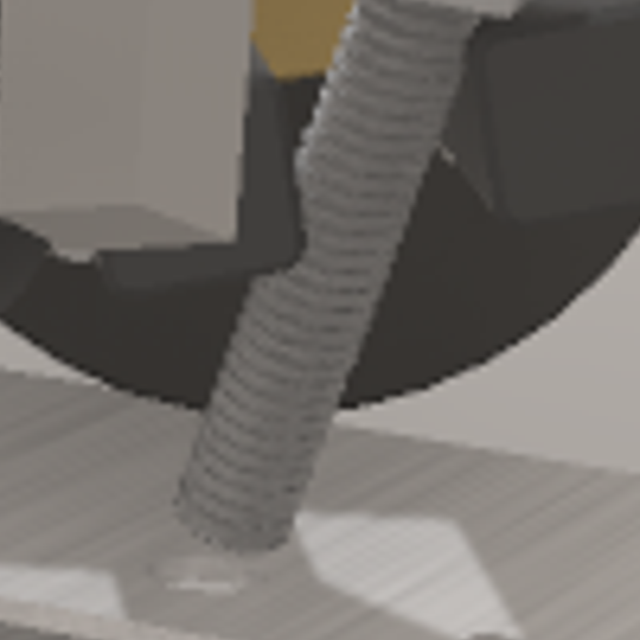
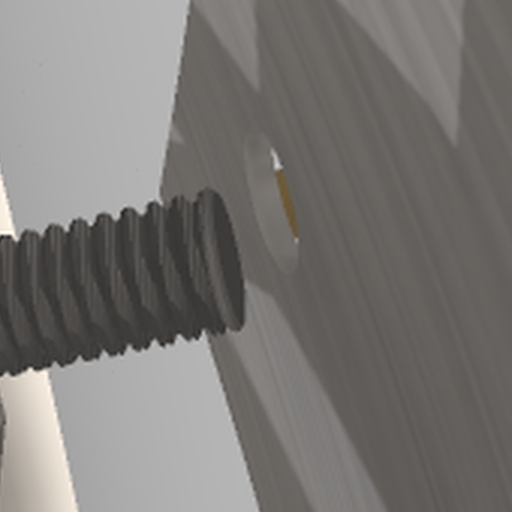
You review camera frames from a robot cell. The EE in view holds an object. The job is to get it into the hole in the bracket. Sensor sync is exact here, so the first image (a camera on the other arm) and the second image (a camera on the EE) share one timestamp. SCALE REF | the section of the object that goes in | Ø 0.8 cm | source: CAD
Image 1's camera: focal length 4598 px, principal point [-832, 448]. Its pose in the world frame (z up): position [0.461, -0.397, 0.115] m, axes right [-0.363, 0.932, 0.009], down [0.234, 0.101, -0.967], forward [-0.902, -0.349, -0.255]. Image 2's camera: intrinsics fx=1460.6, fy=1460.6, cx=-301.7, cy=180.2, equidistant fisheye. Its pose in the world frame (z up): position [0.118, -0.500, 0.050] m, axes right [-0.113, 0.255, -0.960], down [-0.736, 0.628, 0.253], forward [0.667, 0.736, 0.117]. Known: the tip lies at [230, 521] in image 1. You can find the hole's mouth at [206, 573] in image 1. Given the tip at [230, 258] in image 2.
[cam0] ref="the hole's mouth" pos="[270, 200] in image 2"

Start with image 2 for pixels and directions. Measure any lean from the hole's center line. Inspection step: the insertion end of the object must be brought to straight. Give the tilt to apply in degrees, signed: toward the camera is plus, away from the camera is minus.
-21°
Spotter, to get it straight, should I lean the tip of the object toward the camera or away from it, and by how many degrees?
Away from the camera, 21°
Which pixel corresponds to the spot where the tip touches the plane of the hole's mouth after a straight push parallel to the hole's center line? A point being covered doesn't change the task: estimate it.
[284, 243]
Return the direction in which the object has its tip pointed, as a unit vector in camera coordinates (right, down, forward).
[0.85, -0.22, -0.47]
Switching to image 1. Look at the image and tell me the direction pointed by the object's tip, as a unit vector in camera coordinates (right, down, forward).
[-0.17, 0.81, 0.55]
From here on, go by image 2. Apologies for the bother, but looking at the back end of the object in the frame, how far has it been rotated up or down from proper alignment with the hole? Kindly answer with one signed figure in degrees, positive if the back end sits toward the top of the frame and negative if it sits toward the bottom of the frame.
+3°
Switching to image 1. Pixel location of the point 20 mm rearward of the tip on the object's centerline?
[322, 269]
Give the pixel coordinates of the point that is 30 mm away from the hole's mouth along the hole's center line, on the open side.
[237, 127]
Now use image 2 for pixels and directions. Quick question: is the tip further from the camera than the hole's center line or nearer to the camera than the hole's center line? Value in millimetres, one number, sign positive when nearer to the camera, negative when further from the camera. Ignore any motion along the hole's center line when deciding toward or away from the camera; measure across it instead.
0
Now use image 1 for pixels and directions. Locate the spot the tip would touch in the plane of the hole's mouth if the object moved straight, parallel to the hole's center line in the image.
[226, 566]
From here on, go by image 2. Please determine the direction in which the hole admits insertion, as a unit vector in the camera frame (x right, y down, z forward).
[0.96, -0.25, -0.12]
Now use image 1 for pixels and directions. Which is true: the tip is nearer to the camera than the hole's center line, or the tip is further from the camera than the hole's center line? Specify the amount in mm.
2 mm further
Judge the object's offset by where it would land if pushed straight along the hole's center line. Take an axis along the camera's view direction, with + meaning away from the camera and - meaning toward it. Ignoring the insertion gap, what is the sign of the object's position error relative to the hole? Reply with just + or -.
+
